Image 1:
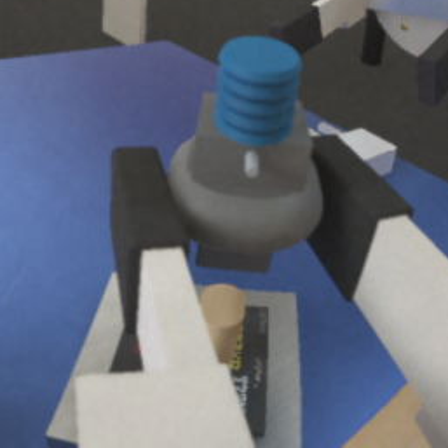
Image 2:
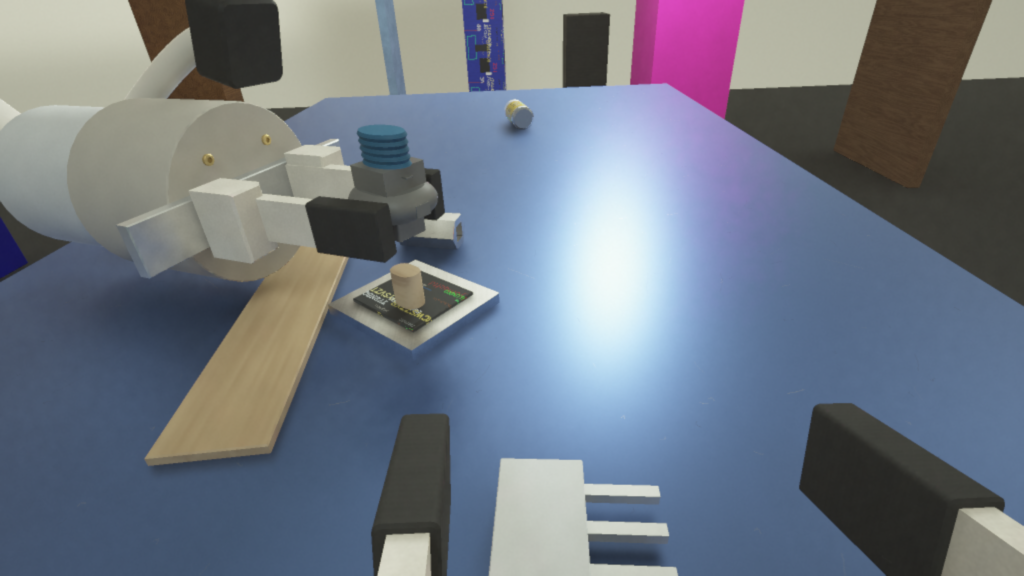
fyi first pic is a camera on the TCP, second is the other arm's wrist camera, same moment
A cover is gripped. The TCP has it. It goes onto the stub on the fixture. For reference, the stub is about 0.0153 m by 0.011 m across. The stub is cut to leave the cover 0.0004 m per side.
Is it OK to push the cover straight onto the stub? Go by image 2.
Yes. It's lined up and straight, so slide it straight on.
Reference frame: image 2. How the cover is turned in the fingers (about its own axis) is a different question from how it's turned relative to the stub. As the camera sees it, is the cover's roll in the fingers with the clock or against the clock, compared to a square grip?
with the clock
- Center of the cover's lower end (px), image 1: [233, 242]
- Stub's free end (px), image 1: [222, 304]
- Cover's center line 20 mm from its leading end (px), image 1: [246, 165]
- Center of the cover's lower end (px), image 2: [398, 231]
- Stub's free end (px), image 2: [405, 270]
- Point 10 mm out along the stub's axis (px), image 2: [401, 250]
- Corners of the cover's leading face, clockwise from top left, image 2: [370, 232], [397, 220], [427, 230], [399, 243]
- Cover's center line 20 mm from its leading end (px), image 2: [391, 187]
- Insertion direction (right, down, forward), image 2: [0.04, 0.86, 0.51]
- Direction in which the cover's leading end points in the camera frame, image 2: [0.04, 0.85, 0.52]
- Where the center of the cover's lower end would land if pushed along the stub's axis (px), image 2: [405, 270]
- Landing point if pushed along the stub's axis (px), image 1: [222, 304]
